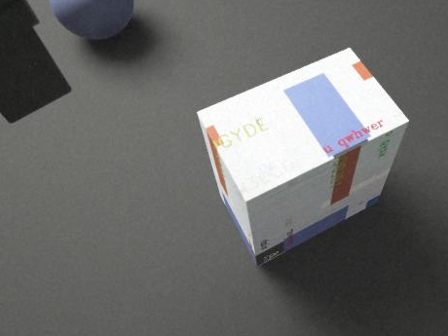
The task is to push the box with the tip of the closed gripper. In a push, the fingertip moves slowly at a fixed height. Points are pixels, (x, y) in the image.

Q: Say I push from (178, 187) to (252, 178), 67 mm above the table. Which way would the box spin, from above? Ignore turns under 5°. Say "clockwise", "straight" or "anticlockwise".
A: anticlockwise
